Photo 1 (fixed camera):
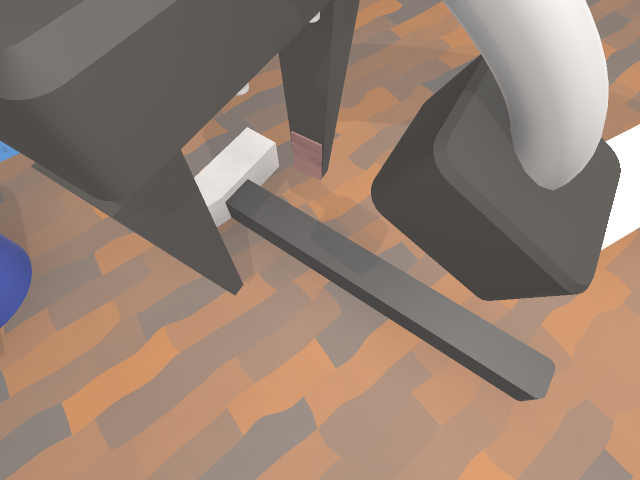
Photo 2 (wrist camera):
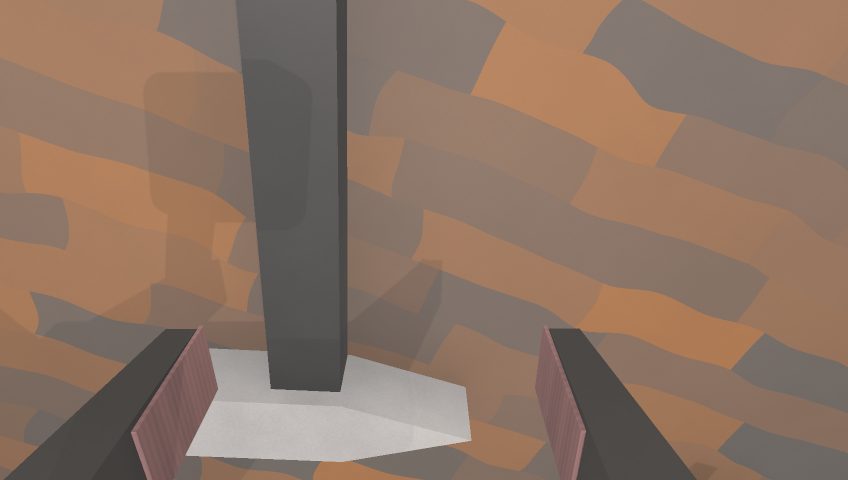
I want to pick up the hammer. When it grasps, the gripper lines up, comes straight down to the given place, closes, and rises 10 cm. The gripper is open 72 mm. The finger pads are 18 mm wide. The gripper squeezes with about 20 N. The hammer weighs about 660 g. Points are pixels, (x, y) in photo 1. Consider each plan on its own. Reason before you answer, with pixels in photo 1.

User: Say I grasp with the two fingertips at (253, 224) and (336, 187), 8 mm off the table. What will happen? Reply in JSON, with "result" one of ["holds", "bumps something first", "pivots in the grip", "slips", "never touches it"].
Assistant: Way in: a finger hits the hammer at (246, 206).
Answer: {"result": "bumps something first"}

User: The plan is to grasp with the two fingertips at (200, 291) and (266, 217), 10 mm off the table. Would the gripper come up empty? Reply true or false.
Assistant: Way in: a finger hits the hammer at (256, 203).
Answer: true
